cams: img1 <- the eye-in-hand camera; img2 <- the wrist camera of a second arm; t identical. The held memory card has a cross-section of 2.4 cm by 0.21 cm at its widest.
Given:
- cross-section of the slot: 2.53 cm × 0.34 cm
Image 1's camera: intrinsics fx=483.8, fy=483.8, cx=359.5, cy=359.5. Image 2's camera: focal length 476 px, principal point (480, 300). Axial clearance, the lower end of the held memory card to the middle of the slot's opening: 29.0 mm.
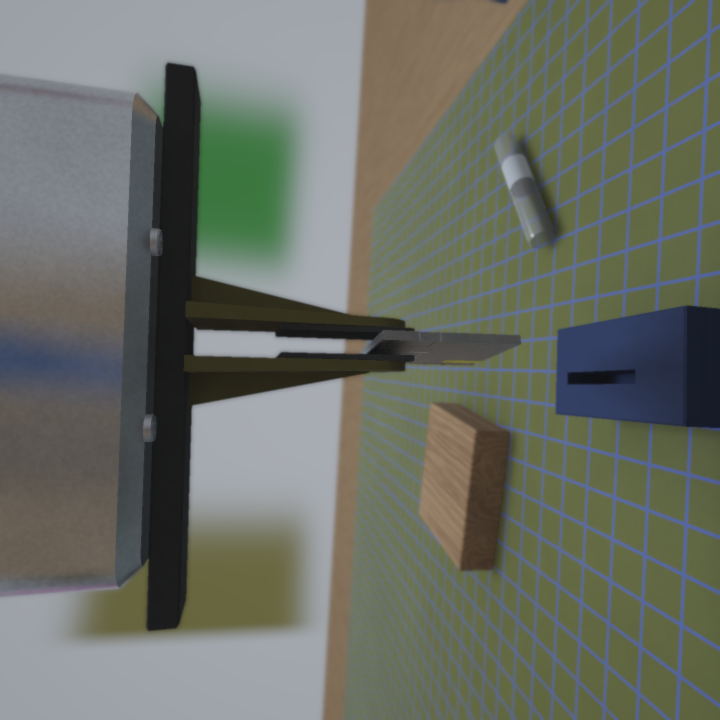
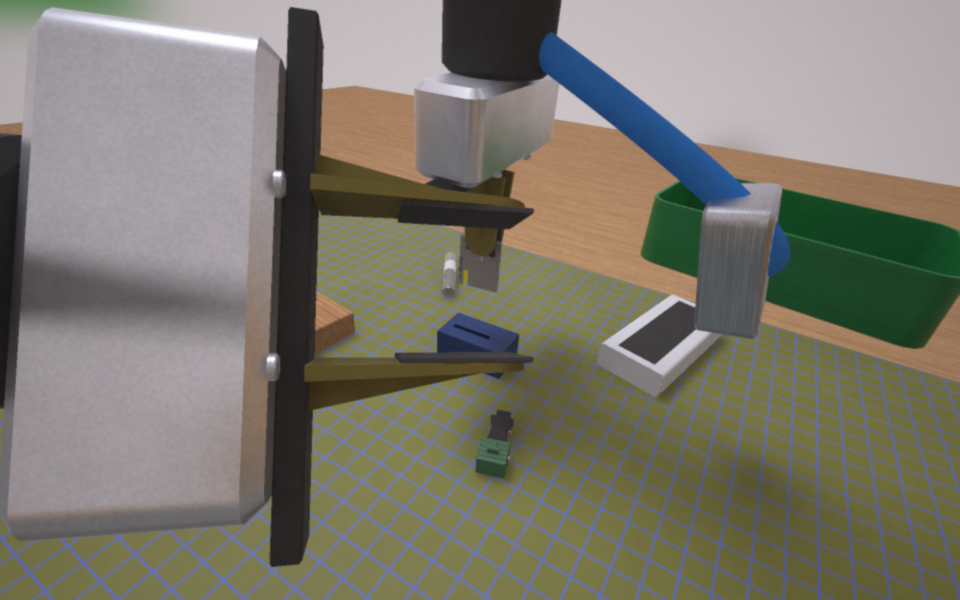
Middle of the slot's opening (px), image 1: (598, 377)
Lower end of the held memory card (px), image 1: (494, 351)
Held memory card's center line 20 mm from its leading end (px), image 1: (417, 349)
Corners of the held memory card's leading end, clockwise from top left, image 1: (472, 357), (520, 335), (521, 344), (472, 365)
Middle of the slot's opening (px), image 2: (471, 331)
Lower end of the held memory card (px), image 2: (478, 287)
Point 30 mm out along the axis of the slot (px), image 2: (474, 289)
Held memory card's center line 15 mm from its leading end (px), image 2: (479, 265)
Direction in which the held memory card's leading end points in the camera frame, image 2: [-0.06, 0.83, 0.56]
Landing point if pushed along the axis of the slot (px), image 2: (475, 327)
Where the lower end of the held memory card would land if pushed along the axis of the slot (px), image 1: (598, 359)
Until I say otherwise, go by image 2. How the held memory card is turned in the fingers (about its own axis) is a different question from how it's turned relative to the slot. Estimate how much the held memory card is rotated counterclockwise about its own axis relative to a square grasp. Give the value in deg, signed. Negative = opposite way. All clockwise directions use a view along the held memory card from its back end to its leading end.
9
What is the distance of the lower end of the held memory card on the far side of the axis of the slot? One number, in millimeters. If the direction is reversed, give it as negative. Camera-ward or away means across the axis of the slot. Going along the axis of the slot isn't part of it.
4.3
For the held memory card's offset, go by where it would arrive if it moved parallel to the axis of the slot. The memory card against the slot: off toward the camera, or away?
away
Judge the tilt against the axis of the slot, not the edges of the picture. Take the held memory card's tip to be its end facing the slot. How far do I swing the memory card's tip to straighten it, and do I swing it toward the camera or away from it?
3°, toward the camera
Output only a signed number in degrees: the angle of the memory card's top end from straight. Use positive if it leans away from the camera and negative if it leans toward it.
-3
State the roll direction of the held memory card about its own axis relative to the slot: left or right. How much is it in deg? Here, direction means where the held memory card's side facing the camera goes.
9° right
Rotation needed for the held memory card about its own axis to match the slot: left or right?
Left
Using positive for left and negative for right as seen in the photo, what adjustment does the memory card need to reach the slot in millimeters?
+2.2 mm
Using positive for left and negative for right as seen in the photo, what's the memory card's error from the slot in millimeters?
-2.2 mm
